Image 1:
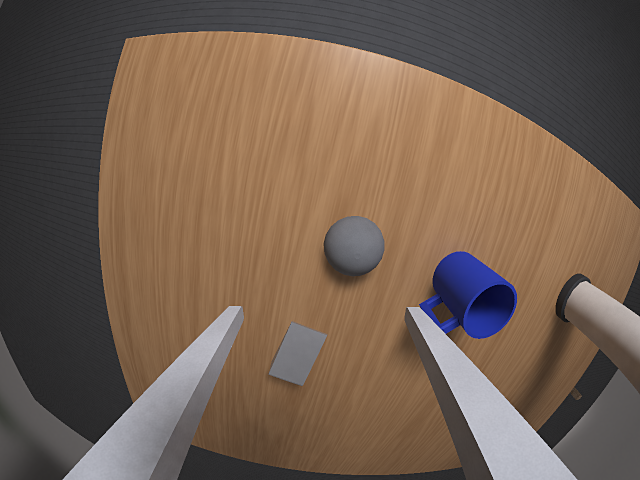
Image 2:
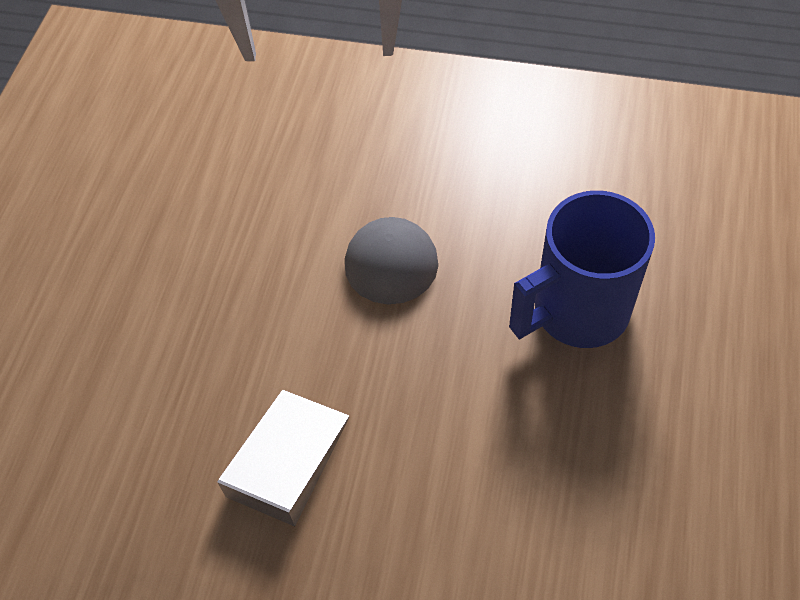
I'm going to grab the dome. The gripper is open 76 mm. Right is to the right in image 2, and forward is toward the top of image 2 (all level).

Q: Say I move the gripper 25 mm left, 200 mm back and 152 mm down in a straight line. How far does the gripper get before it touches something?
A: All the way
